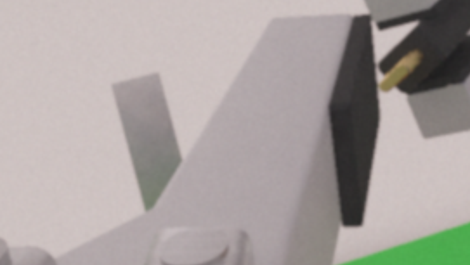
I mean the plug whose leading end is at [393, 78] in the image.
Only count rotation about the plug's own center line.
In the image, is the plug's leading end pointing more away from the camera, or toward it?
toward
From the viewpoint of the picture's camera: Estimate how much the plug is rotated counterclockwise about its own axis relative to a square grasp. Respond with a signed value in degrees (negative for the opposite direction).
25
